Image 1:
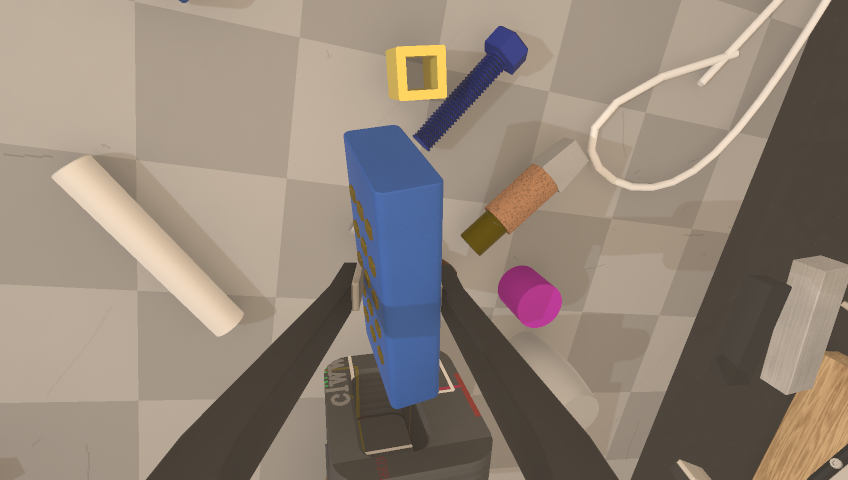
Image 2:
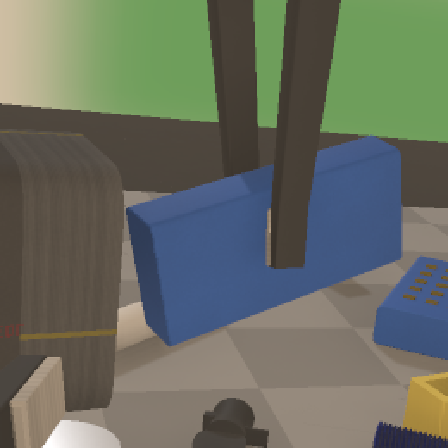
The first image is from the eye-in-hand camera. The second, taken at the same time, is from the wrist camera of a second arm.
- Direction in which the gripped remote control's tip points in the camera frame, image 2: [-0.79, 0.33, -0.51]
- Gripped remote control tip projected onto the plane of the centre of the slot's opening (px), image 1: x=399, y=395

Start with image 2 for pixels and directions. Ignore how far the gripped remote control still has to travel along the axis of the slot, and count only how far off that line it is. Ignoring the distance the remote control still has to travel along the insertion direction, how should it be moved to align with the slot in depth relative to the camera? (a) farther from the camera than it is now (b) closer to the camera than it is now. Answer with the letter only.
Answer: a

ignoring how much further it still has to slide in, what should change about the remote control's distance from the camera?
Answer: make it farther
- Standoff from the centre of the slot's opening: 15 mm
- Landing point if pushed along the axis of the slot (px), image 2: x=90, y=280
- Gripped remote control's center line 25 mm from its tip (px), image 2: x=229, y=251
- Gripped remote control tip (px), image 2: x=147, y=278

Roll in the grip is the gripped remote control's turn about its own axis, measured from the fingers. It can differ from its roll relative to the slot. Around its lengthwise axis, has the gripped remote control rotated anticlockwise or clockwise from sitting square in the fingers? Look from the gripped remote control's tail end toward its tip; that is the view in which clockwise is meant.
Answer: Anticlockwise

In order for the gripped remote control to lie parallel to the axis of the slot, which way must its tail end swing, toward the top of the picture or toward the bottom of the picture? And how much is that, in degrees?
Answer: 16.6° down

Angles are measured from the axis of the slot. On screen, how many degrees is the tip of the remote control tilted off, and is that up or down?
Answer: 16.6°, down
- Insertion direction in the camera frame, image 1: [-0.04, 0.94, 0.33]
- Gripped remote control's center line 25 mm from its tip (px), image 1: x=397, y=309
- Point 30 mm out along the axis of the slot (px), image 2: x=194, y=256

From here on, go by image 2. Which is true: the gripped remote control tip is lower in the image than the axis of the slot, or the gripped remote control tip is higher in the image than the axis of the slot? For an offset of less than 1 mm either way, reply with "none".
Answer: Lower
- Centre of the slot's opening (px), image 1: x=386, y=405
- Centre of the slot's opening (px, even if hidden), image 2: x=85, y=258
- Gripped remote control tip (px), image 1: x=400, y=359

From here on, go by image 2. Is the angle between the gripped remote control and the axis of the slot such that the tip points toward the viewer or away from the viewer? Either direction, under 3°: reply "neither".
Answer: neither

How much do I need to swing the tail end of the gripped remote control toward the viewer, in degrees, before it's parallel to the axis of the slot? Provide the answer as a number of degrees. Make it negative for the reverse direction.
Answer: 1.0
